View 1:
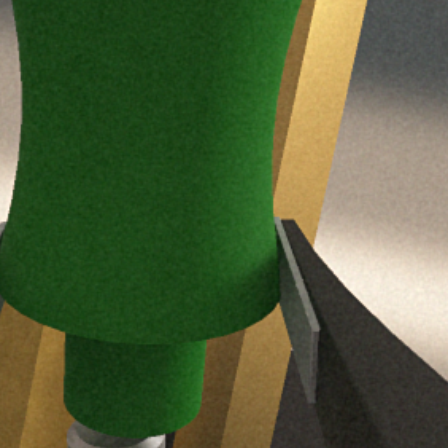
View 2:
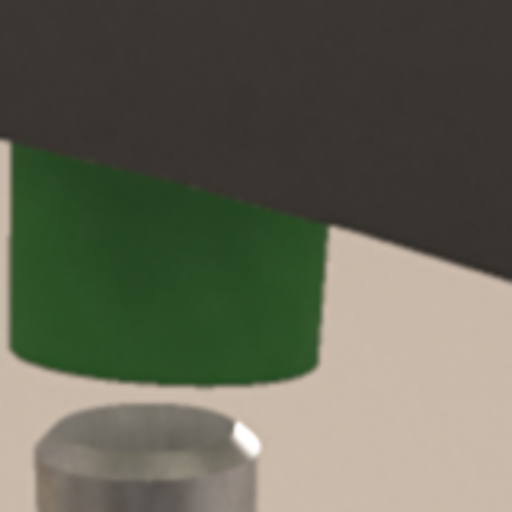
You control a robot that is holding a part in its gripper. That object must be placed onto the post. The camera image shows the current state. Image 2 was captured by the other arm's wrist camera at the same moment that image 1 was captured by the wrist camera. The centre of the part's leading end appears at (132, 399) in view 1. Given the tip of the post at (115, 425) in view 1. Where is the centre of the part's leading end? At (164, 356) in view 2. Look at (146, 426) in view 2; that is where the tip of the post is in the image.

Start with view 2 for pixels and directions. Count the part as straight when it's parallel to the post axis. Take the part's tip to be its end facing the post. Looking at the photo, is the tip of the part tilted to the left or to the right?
To the left.

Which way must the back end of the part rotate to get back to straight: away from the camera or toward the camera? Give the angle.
Toward the camera, 3°

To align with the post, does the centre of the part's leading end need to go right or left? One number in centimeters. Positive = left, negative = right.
0.1

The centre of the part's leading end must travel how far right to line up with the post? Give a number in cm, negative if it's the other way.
-0.1

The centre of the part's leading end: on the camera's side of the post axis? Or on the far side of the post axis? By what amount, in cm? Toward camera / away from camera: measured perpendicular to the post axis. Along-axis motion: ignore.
Far side, 0.3 cm

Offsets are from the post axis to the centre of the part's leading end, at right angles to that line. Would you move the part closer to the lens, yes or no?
Yes
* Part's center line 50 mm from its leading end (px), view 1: (149, 107)
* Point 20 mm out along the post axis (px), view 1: (111, 319)
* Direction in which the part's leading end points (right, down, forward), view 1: [-0.07, 0.93, 0.37]
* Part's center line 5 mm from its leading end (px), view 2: (167, 288)
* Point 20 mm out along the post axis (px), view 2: (141, 145)
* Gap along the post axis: 0.5 cm
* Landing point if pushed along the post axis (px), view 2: (164, 416)
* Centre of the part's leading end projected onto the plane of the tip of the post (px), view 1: (133, 422)

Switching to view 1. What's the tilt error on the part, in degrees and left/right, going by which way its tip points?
5° left

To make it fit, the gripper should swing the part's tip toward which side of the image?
Right
